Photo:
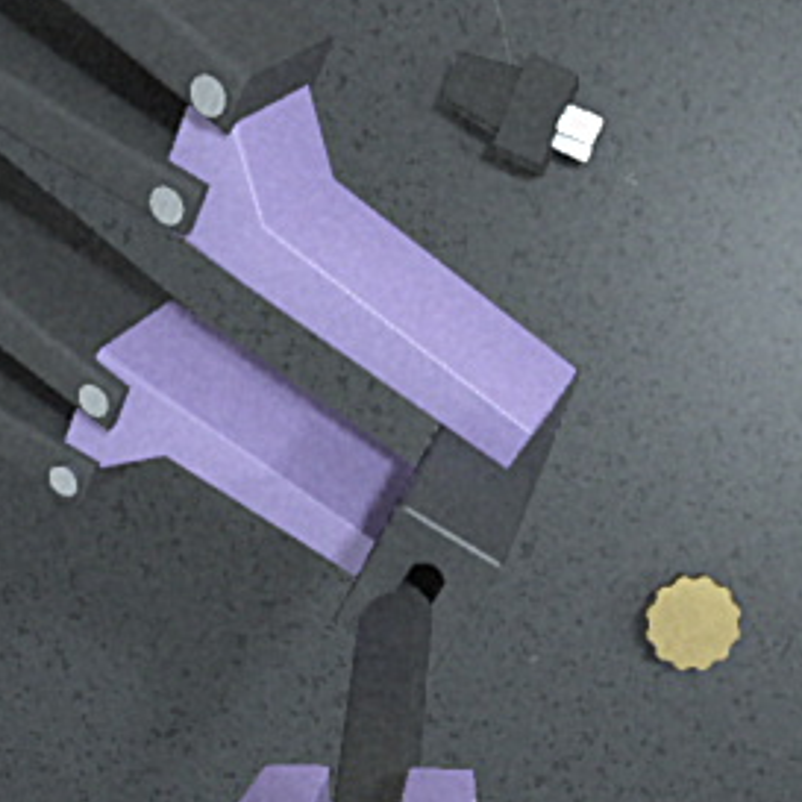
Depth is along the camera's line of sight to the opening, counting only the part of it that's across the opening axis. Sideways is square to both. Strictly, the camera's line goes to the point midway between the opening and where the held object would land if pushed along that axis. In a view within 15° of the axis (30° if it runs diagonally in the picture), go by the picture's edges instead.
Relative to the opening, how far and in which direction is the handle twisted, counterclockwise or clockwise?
It's twisted 42° clockwise.

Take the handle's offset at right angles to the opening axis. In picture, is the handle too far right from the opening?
No

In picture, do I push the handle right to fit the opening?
Yes

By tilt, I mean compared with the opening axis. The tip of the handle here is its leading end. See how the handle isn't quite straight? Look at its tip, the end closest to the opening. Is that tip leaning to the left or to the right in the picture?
Left

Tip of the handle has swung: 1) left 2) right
1

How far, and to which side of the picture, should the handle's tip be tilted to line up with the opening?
12° to the right
